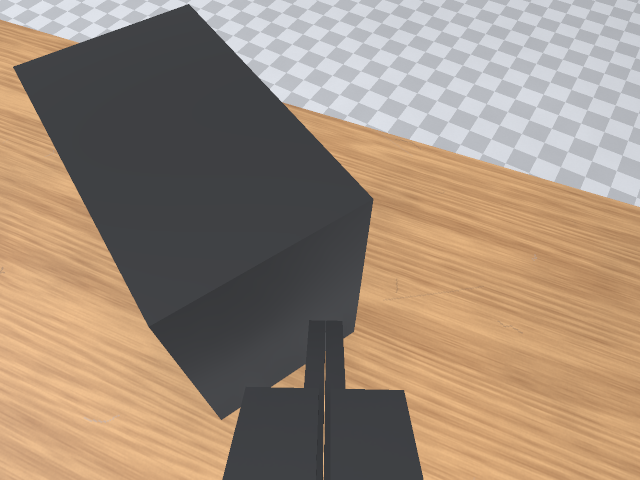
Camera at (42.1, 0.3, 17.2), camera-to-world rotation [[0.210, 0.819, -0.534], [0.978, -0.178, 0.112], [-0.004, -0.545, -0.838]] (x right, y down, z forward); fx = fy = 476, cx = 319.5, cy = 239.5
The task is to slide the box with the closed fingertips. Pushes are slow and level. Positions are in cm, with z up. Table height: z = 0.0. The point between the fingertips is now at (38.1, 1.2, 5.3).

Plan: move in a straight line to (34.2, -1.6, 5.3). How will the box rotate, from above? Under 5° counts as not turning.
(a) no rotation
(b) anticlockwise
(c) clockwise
c

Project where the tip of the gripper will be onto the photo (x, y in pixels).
(204, 252)

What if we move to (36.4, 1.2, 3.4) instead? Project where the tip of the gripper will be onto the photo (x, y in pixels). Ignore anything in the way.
(313, 327)

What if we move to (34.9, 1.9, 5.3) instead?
(323, 251)
